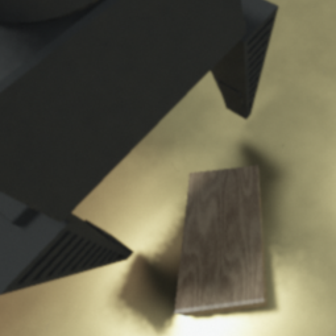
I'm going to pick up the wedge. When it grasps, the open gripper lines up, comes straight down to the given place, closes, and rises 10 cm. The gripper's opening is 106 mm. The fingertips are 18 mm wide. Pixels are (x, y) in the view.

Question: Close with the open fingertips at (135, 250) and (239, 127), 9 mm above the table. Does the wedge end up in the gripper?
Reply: No
